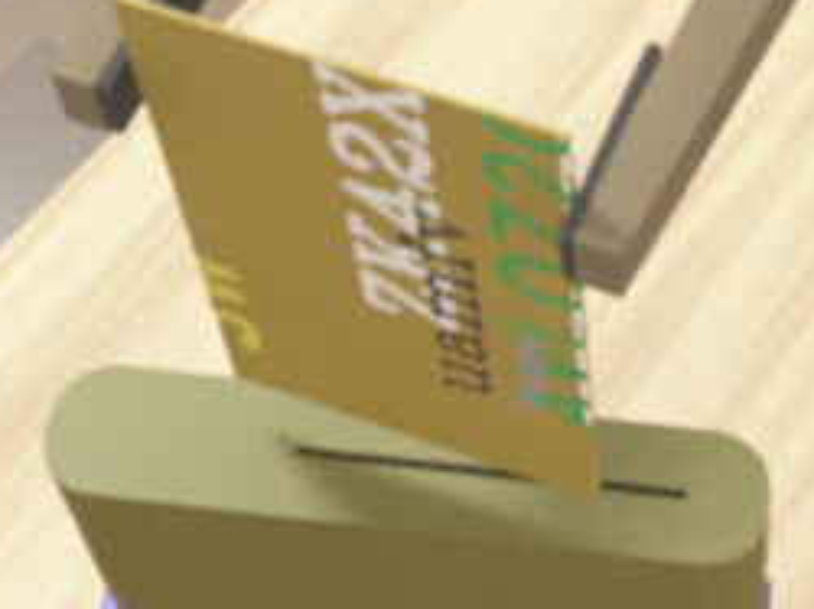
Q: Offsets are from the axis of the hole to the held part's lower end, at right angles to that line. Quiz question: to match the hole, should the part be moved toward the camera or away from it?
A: Toward it

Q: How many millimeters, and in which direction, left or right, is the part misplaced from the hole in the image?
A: 9 mm, left

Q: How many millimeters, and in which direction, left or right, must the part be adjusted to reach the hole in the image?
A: 9 mm, right

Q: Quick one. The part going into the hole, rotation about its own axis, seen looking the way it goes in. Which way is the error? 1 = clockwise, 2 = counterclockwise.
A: 1

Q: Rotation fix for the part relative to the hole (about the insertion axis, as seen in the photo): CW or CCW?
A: CCW
